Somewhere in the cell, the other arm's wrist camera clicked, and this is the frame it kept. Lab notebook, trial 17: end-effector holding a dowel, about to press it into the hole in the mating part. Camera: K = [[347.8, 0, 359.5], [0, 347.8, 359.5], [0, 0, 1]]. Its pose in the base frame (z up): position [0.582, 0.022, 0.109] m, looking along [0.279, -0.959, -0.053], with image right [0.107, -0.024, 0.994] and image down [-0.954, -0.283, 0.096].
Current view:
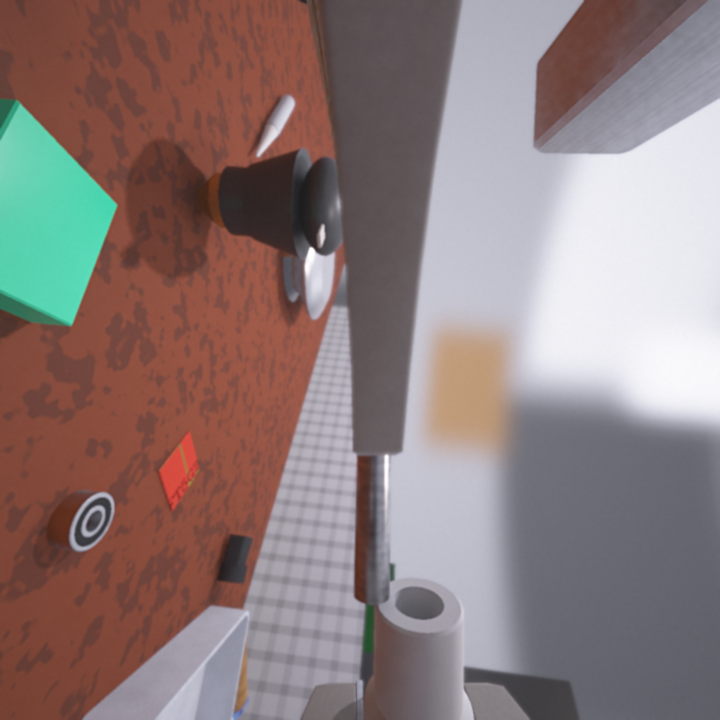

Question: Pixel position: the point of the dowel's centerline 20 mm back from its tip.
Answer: (373, 464)
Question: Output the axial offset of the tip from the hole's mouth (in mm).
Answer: 0.9 mm
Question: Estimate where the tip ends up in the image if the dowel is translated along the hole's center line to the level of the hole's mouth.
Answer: (371, 600)
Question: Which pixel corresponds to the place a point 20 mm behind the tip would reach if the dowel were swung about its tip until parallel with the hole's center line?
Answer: (373, 467)
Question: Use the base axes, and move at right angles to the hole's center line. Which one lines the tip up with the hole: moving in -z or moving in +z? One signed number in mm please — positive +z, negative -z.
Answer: +7.4
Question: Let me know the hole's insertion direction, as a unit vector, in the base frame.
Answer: [-0.97, -0.25, 0.08]
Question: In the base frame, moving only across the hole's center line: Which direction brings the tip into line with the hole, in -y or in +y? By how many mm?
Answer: -y, 0.1 mm
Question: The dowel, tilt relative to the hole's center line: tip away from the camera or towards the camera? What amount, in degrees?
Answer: Towards, 7°
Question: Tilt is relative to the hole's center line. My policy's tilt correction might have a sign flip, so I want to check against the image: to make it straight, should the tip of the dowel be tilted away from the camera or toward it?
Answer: The tip should be tilted away from the camera.
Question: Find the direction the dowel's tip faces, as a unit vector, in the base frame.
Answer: [-0.99, -0.14, 0.08]
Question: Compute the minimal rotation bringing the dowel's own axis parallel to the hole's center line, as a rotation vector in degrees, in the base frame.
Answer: [1, 0, 7]
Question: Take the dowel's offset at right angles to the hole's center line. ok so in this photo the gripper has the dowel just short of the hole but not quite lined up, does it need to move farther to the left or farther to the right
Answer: farther to the right
